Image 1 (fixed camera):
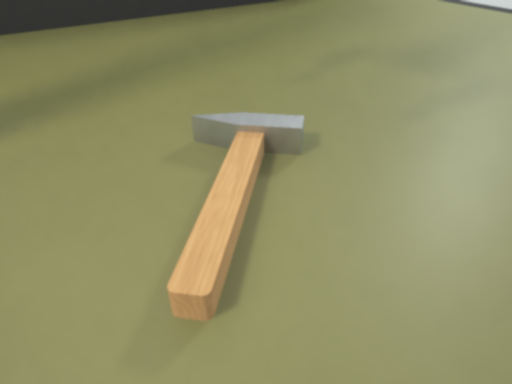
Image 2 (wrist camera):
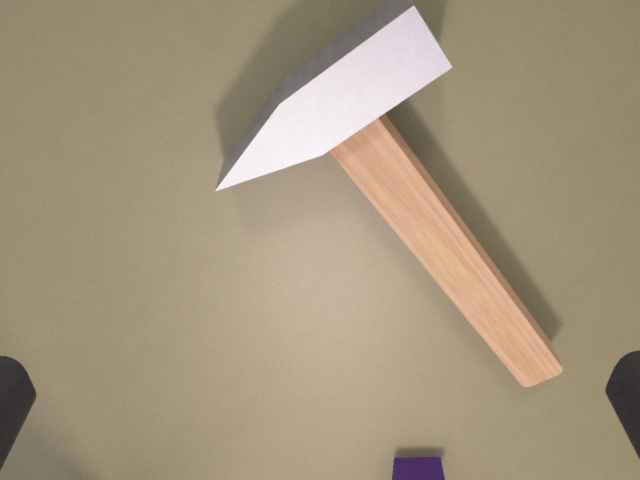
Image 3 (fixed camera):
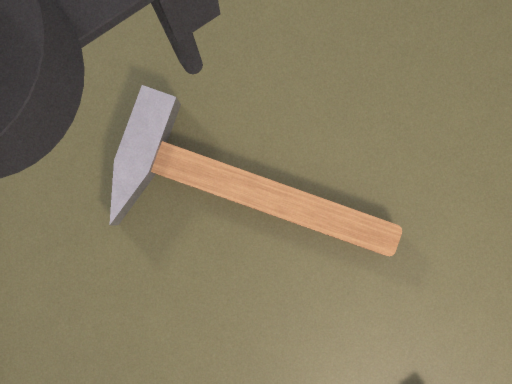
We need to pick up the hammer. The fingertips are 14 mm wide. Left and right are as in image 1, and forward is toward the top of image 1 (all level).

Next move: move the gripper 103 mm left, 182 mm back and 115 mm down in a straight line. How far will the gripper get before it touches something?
All the way
